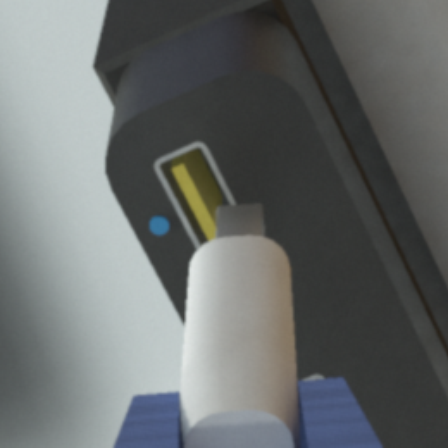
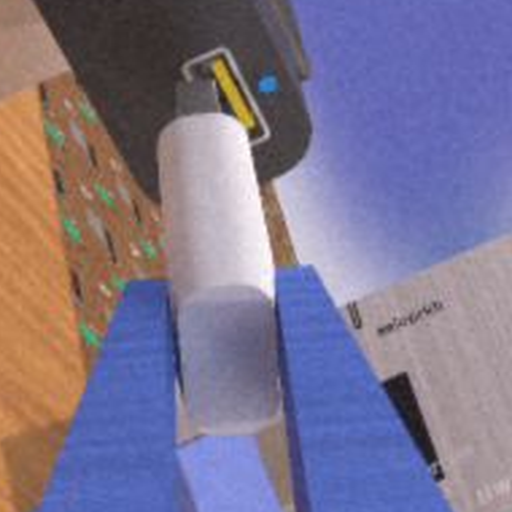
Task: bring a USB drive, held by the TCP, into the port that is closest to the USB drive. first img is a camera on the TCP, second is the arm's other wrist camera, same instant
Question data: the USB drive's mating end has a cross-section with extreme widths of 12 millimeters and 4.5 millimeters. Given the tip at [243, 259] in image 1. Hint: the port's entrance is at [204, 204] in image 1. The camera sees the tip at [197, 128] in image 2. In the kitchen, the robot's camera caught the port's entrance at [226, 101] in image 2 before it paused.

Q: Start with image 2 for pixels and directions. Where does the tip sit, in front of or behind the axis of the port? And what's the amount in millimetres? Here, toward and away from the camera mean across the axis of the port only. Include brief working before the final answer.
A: Image 2: tip at [197, 128], port at [226, 101]
Image 1: tip at [243, 259], port at [204, 204]
Let g be the gap along the axis, d the offset away from image 2's camera, and s the offset to the right in image 2
s ≈ -3.6 mm
In image 2 it looks 2.4 mm out along the axis: 0.46 g + 0.89 d + 0.02 s = 2.4
In image 1 it looks 5.3 mm out along the axis: 0.41 g - 0.9 d + 0.12 s = 5.3
Solving: g = 9.4 mm, d = -2.1 mm
=> 2.1 mm in front
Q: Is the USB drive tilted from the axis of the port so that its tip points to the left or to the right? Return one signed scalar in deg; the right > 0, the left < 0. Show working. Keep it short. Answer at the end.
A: Tip at [197, 128]
30 mm back along its center line: [219, 290]
If it were straight, that would be at [214, 289]
The difference has a component of 5.5 px to the right
At about 11.2 px/mm, that's 5.5 / 11.2 = 0.5 mm
Its tail end leans asin(0.5 / 30) = 1° that way, so its tip points to the left
=> -1
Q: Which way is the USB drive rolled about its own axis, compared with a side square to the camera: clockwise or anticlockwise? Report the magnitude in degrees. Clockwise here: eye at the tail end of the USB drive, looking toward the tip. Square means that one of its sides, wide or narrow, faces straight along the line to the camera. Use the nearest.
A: 3 deg clockwise
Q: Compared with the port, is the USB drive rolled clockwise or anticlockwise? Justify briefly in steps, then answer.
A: Across its tip, its midline runs from [177, 130] to [217, 126]
Matched to the port, that would run from [178, 136] to [216, 119]
So it's rolled about 21° clockwise
=> clockwise
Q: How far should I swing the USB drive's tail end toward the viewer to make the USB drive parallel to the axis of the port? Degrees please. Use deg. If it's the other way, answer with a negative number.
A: 0
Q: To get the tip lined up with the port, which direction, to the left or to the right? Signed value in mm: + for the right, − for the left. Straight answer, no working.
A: 3.6
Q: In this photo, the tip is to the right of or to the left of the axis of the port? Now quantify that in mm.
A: 3.6 mm left
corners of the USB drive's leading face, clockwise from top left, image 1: [216, 205], [262, 202], [269, 312], [224, 315]
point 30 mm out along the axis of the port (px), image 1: [202, 350]
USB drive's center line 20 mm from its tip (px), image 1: [243, 362]
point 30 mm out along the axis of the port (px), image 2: [248, 245]
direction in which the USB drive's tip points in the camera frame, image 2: [-0.12, -0.34, 0.93]
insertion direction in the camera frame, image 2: [-0.11, -0.34, 0.93]
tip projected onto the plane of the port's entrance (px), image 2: [193, 89]
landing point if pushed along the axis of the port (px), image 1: [241, 219]
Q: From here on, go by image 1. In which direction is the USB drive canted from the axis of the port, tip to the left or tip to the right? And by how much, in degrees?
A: 1 deg right
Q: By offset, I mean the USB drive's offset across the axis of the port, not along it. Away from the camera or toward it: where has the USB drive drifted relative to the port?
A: Away from it
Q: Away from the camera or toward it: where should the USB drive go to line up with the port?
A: Toward it
